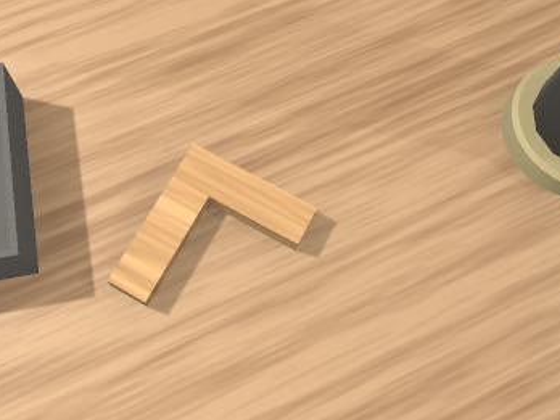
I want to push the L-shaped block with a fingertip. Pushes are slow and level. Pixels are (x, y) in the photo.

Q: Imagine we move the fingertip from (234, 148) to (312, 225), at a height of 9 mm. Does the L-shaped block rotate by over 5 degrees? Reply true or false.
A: true
